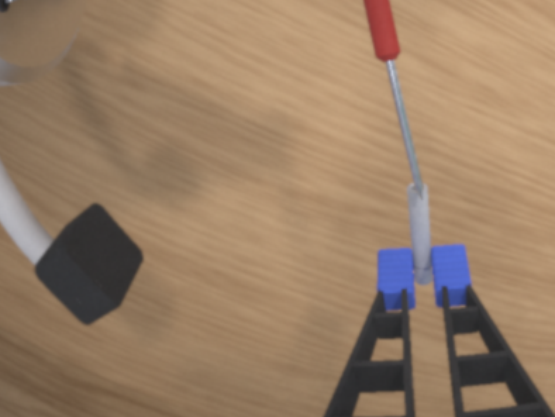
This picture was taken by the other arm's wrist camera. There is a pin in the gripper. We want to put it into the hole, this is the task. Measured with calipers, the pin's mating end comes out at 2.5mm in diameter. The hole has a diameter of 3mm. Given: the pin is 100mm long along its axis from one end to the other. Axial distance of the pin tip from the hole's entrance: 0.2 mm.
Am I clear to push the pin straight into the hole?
No. Tilt the pin's back end 10 degrees right and 18 degrees to the near side, pivoting on its tip. Move the pin 1 mm left and 7 mm to the far side. Then push it straight in.
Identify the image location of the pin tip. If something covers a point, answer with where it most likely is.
(422,200)
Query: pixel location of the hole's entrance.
(417,187)
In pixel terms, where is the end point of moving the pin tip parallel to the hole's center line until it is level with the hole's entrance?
(422,200)
